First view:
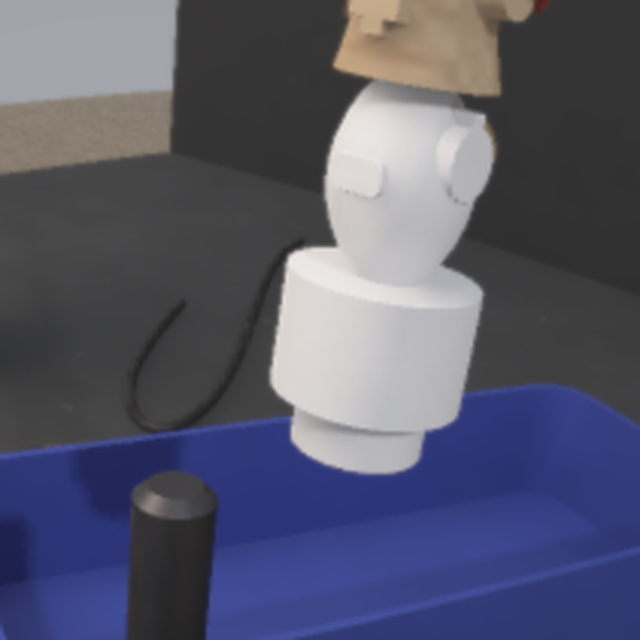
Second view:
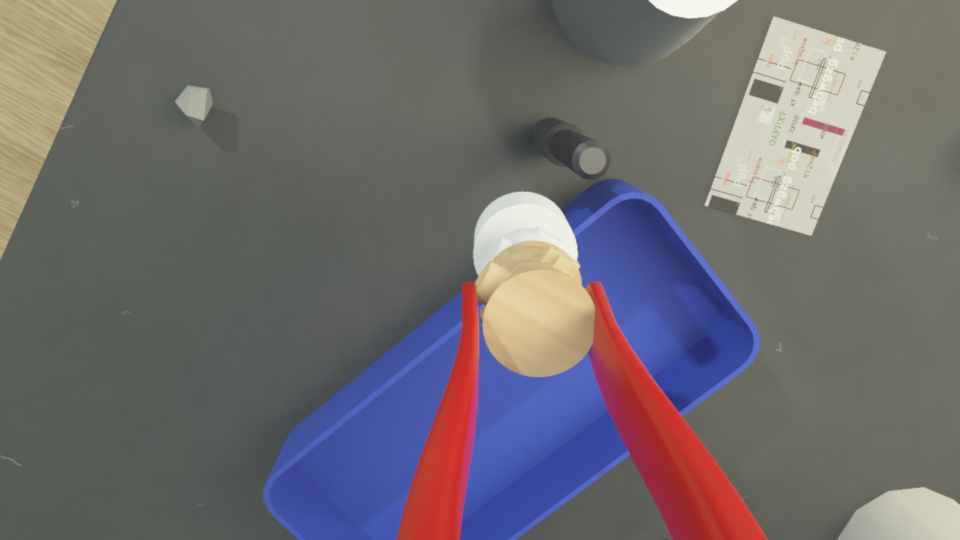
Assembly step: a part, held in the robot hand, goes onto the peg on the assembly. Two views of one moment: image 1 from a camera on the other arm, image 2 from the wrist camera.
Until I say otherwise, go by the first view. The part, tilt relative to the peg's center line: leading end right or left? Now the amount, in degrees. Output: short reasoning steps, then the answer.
Leading end at [355, 444]
50 mm back along its center line: [410, 125]
If it were straight, that would be at [394, 124]
The difference has a component of 16.4 px right
At about 7.1 px/mm, that's 16.4 / 7.1 = 2.3 mm
Its back end leans asin(2.3 / 50) = 3° that way, so its leading end points left
Answer: 3° left
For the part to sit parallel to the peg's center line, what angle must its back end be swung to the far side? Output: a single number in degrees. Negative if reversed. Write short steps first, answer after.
If it were straight, the part would be seen about 65° from end-on
It's seen about 66° from end-on
Its back end leans 66 - 65 = 1° to the far side, so its leading end points to the near side
Answer: -1
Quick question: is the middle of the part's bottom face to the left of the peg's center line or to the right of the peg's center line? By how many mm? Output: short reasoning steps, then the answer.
Leading end at [355, 444], peg at [175, 485]
Gap along the axis ≈ 0.7 mm
Pushed straight on, it lands at [354, 448]
Its miss has a component of 173.6 px right
Scale that way ≈ 6.76 px/mm
Offset = 173.6 / 6.76 = 25.7 mm
Answer: 25.7 mm right
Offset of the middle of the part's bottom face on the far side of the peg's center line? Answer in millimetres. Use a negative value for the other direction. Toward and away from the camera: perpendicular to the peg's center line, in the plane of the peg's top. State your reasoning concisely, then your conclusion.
The first view: leading end at [355, 444], peg at [175, 485]
The second view: leading end at [520, 231], peg at [592, 160]
Let g be the gap along the axis, d the offset away from the first view's camera, and s the offset to the right in the first view
s ≈ 25.7 mm
In the first view it looks 8.0 mm out along the axis: 0.88 g + 0.48 d - 0.04 s = 8.0
In the second view it looks 30.1 mm across the axis (down is positive): 0.78 d + 0.63 s = 30.1
Solving: g = 0.5 mm, d = 17.8 mm
Answer: 17.8
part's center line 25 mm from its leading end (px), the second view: [524, 252]
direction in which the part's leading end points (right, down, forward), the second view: [0.01, -0.29, 0.96]
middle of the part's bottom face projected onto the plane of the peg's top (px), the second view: [520, 231]
